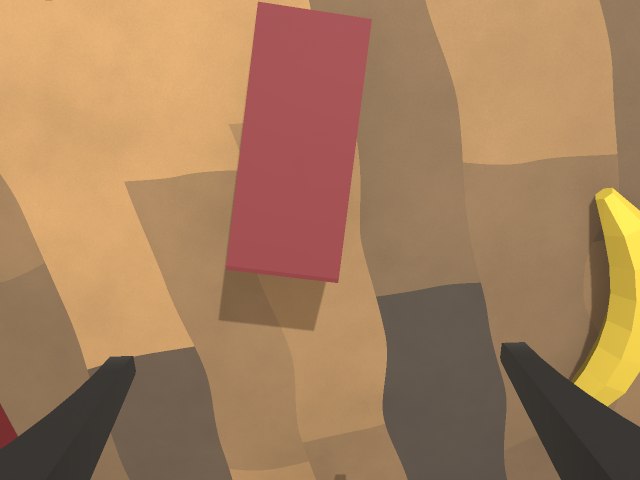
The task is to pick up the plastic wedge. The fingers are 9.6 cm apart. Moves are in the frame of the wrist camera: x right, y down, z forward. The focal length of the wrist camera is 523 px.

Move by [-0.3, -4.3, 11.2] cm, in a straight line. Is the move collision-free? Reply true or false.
true

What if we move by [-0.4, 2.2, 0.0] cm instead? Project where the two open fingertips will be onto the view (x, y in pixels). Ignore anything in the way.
[118, 445] and [484, 432]

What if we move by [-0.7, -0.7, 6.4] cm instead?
[175, 305] and [425, 297]

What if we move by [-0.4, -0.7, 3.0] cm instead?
[157, 318] and [457, 307]

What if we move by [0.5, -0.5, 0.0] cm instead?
[153, 344] and [519, 331]
